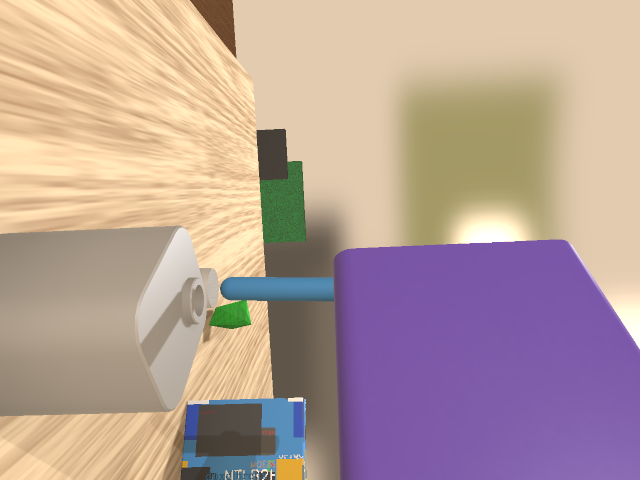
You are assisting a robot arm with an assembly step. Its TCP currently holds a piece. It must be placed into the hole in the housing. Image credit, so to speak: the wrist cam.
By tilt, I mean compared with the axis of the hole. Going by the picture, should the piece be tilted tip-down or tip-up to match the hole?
tip-down
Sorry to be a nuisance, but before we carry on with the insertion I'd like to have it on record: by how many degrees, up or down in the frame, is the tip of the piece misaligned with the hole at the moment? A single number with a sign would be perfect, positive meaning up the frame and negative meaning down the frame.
+3°
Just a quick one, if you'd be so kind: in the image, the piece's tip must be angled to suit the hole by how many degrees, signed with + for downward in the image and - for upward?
+3°
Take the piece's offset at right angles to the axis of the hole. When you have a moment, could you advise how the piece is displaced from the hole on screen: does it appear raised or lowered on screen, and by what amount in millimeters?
Raised, 3 mm
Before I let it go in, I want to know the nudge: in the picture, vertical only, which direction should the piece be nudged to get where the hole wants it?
Down
